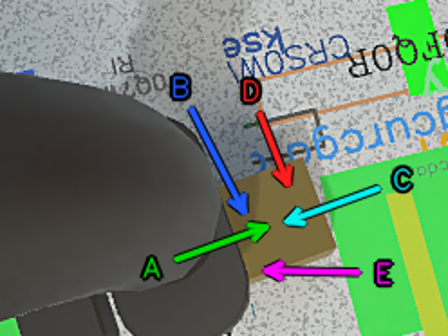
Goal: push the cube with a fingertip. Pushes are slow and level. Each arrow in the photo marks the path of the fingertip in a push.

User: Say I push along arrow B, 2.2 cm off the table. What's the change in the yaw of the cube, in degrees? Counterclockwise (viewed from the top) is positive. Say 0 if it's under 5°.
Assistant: 15
